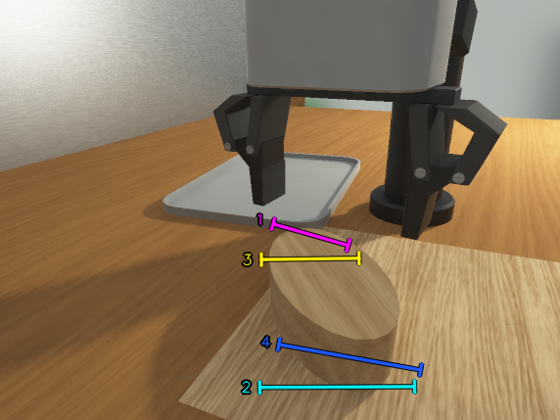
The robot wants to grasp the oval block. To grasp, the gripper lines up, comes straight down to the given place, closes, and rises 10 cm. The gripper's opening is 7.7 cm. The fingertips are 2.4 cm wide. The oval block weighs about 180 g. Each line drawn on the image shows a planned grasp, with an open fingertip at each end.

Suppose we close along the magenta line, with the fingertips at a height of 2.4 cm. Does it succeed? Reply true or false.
false
